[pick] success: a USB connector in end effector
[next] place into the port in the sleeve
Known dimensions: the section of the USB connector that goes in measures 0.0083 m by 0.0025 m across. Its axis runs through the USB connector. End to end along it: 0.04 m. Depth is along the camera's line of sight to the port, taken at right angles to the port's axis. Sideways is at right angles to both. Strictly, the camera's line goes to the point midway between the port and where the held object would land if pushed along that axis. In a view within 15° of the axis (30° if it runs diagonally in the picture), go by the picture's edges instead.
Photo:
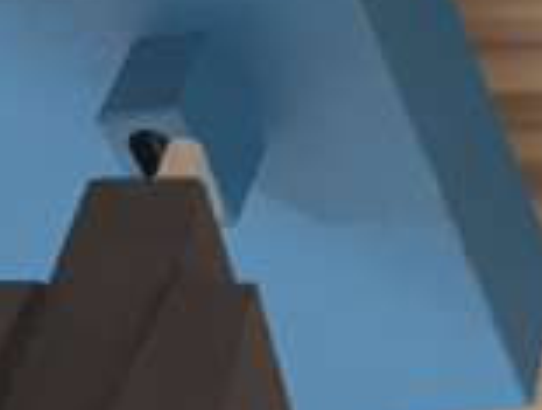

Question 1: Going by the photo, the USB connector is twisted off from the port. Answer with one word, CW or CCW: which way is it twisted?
CW
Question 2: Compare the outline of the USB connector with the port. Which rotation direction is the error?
Clockwise
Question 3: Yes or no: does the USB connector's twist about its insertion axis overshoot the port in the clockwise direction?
Yes
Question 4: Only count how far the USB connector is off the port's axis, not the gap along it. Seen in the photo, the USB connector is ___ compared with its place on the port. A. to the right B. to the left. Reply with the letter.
A
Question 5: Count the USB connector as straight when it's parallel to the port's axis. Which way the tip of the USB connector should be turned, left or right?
It should be turned to the right.
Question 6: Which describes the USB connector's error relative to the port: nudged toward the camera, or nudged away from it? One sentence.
It's nudged toward the camera.
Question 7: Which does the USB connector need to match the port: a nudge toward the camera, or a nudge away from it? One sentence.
It needs a nudge away from the camera.
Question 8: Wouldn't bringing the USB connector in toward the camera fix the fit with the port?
No
